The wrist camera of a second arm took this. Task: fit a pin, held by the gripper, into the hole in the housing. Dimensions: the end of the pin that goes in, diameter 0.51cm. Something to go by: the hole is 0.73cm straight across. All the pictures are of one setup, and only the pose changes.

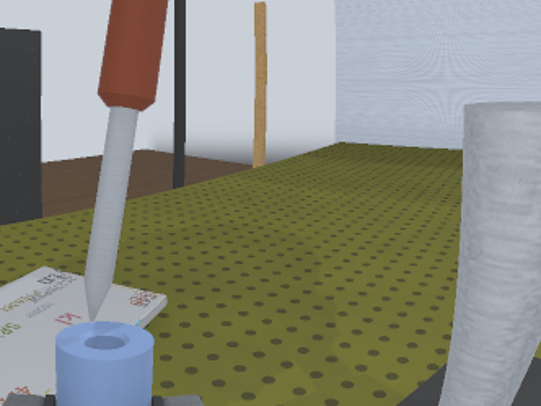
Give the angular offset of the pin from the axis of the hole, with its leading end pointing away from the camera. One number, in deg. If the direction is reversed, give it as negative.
-3.2
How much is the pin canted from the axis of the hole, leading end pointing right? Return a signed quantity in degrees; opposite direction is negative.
-8.0
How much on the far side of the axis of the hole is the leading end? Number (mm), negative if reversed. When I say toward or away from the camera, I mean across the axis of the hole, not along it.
1.7

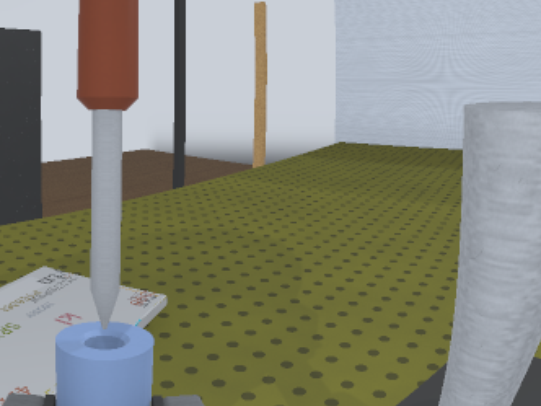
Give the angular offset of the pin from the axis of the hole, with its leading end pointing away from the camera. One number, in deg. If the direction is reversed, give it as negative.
0.0
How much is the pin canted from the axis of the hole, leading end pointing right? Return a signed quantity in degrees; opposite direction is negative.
0.0
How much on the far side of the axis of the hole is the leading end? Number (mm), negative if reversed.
0.0

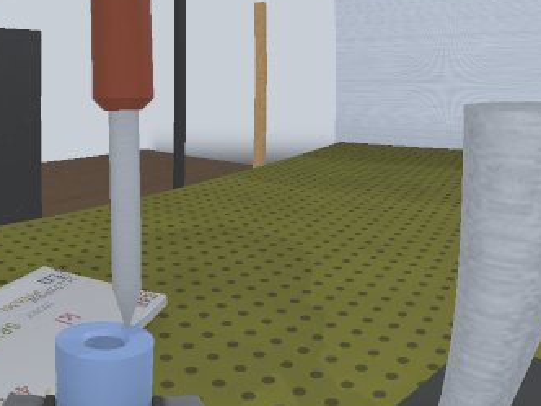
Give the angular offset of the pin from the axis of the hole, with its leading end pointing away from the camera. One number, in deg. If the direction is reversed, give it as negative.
1.6
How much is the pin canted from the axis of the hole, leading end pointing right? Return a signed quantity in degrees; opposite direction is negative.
1.9
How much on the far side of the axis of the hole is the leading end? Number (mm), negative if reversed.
1.1

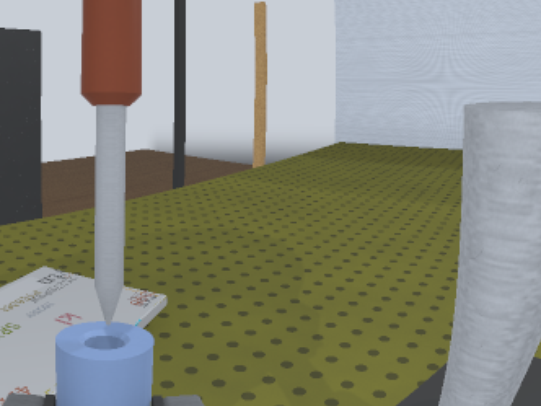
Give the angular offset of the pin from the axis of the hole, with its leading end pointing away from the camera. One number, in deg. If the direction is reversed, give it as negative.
0.0
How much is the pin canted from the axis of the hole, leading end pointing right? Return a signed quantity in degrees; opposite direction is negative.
0.0
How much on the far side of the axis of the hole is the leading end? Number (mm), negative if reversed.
0.3

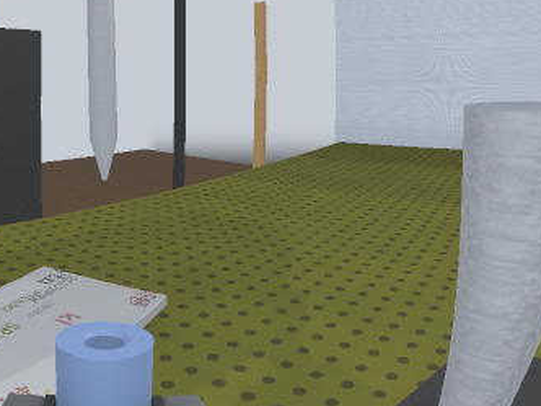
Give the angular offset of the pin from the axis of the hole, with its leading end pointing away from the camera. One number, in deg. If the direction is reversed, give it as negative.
1.3
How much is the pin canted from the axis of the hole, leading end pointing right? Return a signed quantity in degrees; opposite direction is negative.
2.1
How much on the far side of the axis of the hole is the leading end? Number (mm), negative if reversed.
6.7

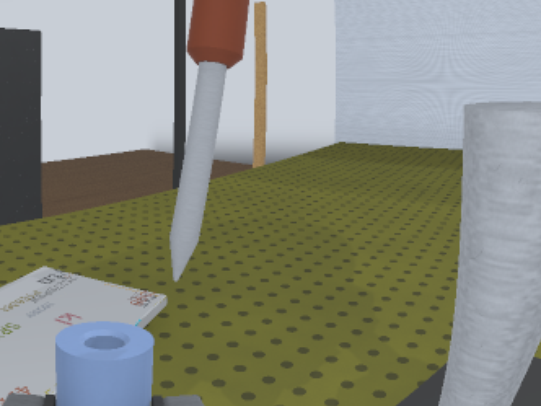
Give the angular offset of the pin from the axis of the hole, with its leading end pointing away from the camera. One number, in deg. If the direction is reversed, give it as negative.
-3.9
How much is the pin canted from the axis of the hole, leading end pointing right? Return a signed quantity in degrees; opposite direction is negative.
-9.5
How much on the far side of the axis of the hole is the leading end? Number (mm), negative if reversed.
1.8

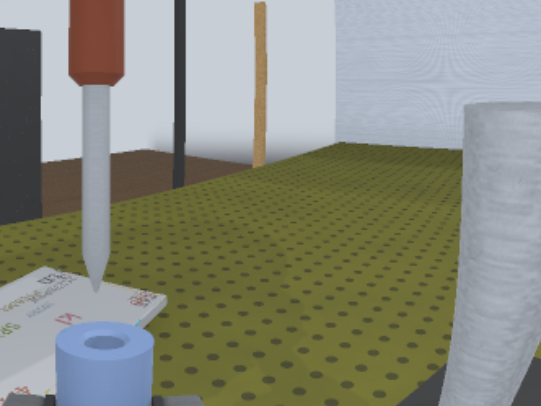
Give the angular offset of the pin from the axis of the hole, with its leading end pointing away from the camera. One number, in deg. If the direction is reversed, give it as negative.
0.1
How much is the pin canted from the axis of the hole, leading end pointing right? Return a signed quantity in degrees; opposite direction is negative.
0.6
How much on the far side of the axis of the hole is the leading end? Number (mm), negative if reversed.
7.1

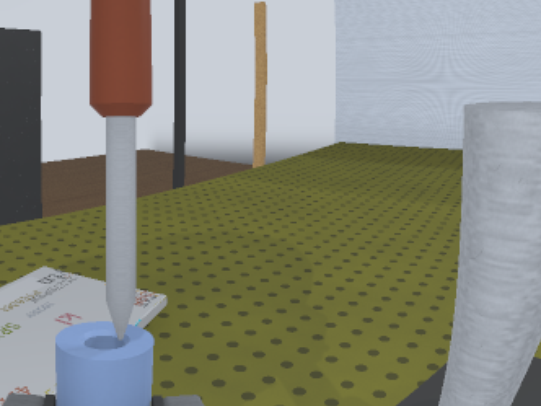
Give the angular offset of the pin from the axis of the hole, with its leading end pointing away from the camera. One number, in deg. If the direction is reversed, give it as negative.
-0.6
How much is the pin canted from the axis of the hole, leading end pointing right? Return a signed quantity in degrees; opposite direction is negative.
0.7
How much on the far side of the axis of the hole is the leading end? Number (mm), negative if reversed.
-2.2
